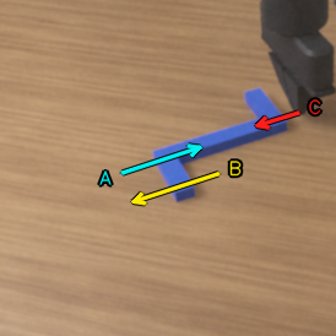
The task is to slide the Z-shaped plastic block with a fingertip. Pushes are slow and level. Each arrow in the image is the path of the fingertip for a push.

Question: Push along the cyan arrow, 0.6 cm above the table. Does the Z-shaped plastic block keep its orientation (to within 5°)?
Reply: Yes.
